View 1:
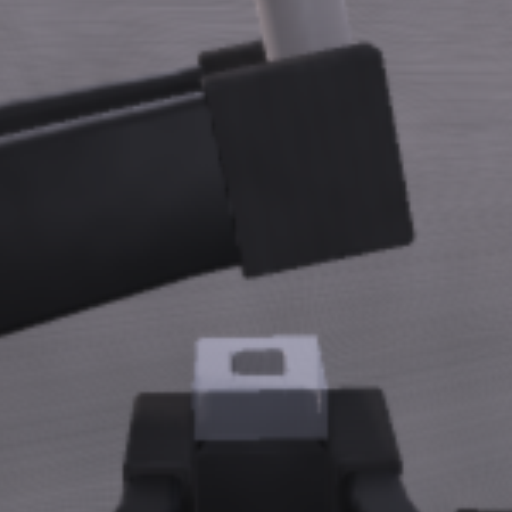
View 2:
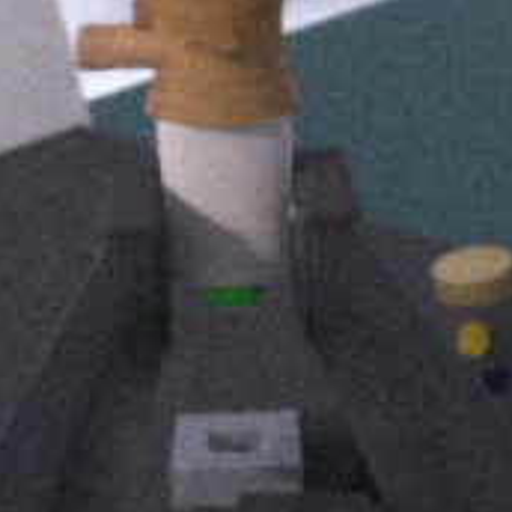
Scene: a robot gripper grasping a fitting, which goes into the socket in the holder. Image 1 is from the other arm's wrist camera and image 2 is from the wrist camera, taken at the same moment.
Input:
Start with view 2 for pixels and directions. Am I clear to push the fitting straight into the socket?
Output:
Not yet. Tilt the fitting's rear end 11 degrees away from the camera, pivoting on its tip. Twist it 4 degrees counterclockwise, as seen from its rear end. Move the fitting 0.0008 m left and 0.0106 m toward the camera. Then guide it straight in.
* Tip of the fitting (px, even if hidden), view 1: (342, 217)
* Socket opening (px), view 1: (258, 362)
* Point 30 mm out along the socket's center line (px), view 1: (253, 128)
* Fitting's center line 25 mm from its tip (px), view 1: (303, 16)
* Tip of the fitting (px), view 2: (233, 298)
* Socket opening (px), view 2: (236, 439)
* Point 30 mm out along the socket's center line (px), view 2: (225, 255)
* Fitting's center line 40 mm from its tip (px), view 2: (219, 50)
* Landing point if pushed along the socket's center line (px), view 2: (239, 405)
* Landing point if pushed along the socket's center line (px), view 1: (341, 361)
